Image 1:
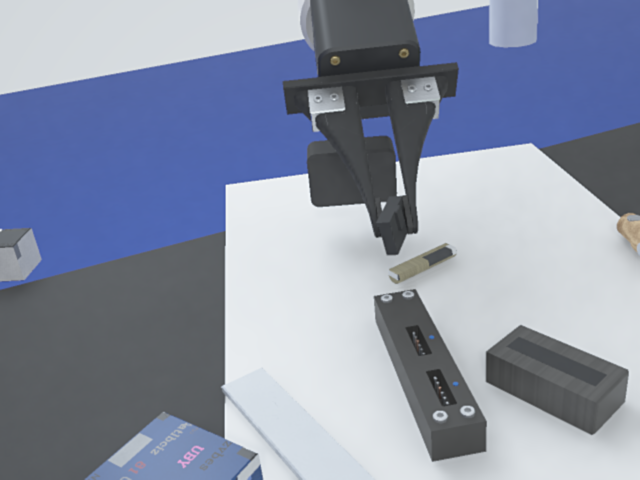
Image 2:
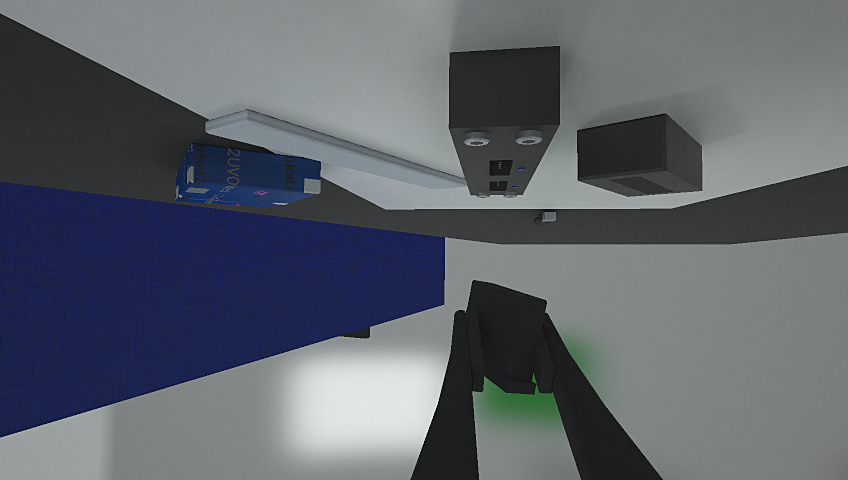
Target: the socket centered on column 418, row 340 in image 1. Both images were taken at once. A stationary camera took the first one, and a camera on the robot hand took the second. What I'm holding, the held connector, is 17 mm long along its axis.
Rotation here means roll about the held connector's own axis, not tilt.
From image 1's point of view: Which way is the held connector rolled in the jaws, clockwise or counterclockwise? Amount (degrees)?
22° clockwise
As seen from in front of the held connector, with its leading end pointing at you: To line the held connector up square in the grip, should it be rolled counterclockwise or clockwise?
Clockwise
